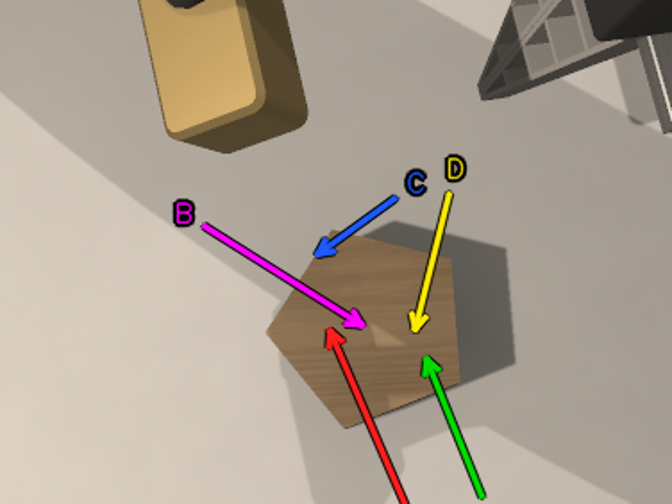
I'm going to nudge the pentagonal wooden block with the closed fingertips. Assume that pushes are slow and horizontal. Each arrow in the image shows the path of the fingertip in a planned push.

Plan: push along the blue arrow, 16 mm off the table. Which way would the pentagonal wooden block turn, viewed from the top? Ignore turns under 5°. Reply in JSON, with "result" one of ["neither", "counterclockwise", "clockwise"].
{"result": "counterclockwise"}
